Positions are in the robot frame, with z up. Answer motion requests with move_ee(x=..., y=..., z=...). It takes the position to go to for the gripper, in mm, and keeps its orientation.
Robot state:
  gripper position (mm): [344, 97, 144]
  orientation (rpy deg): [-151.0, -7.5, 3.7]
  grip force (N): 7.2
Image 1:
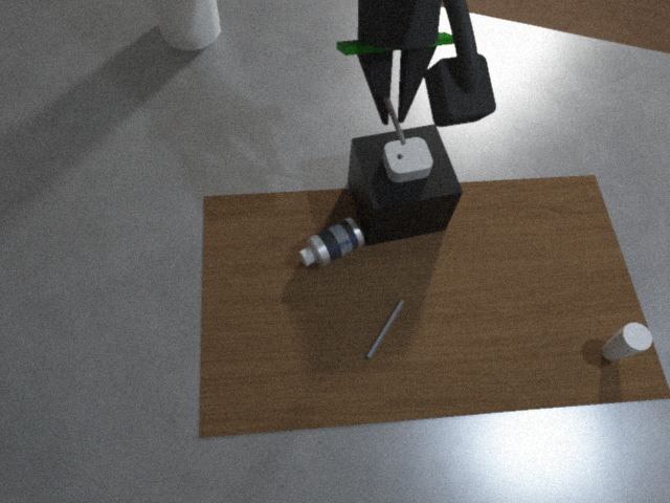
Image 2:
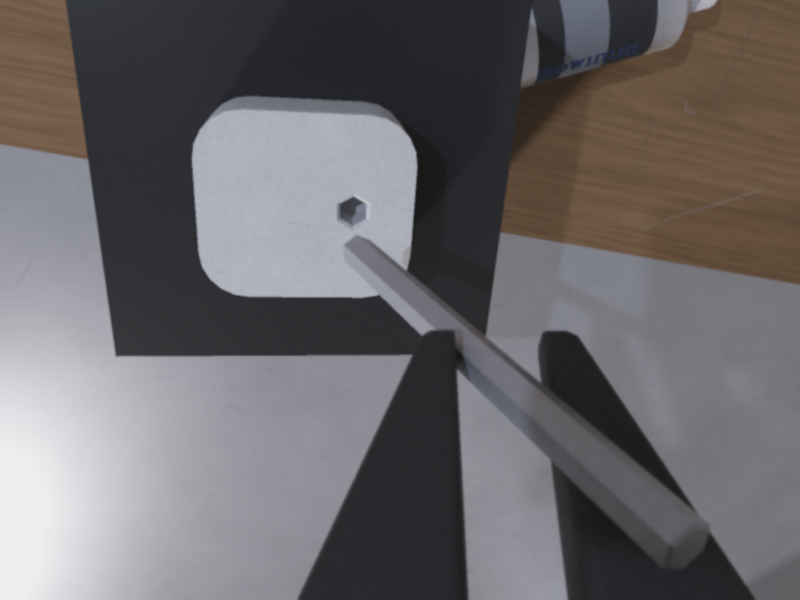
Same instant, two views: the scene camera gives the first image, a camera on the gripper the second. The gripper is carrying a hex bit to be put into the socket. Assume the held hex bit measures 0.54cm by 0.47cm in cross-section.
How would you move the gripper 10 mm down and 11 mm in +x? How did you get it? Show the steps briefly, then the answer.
Now at [344, 97, 144]
Move by [11, 0, -10]
x: 344 + 11 = 355
y: 97 + 0 = 97
z: 144 - 10 = 134
Answer: move_ee(x=355, y=97, z=134)
